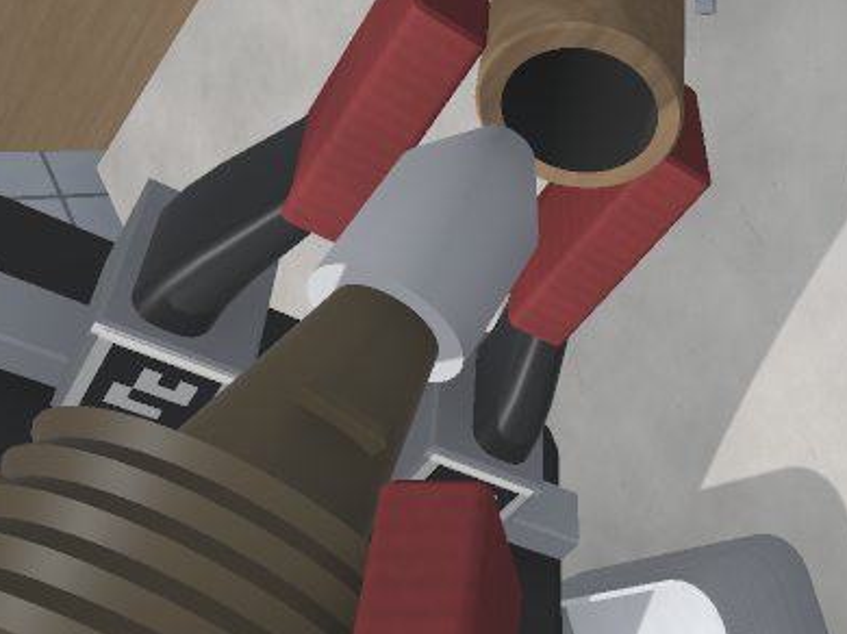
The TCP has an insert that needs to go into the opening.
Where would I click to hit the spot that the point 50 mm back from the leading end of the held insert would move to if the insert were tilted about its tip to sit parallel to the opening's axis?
(440,615)
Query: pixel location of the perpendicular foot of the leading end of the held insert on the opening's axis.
(579,124)
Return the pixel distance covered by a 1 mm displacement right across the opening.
10.4
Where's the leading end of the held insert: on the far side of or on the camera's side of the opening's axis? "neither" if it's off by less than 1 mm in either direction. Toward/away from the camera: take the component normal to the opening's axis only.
far side
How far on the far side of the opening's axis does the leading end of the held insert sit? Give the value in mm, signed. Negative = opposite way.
+4.8
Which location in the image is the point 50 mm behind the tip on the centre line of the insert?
(214,576)
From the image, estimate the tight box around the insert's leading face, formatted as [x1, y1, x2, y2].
[477, 124, 535, 175]
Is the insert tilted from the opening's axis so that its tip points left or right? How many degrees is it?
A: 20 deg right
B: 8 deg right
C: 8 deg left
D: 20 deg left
A
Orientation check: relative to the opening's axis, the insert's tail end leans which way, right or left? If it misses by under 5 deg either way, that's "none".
left
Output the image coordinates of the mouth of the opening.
(580,113)
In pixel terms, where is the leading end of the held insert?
(506,150)
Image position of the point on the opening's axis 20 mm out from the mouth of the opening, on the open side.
(566,266)
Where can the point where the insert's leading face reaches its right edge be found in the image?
(535,163)
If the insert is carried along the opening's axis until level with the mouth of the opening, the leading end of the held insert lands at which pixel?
(507,140)
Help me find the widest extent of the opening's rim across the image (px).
158 px
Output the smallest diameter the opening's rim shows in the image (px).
123 px
